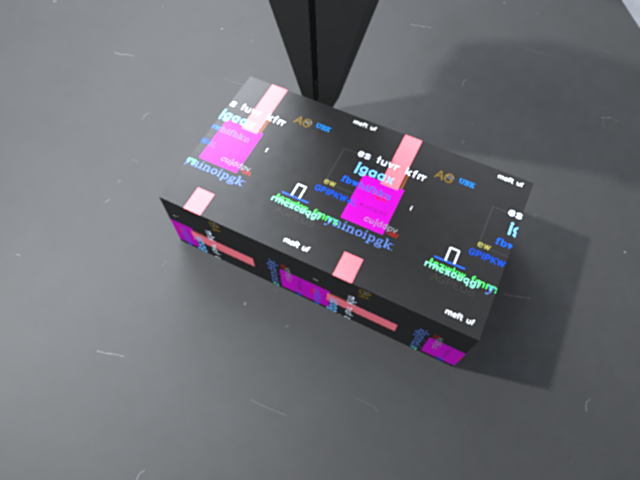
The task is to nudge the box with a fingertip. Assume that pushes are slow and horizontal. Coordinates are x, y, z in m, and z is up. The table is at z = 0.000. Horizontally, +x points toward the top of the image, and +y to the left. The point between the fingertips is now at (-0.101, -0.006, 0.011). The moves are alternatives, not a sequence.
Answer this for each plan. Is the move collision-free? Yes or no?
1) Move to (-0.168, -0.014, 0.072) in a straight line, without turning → No
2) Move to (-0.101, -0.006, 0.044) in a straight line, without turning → Yes
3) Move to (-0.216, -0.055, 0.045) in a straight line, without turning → No
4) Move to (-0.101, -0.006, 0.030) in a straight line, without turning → Yes
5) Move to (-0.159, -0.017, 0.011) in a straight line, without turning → No
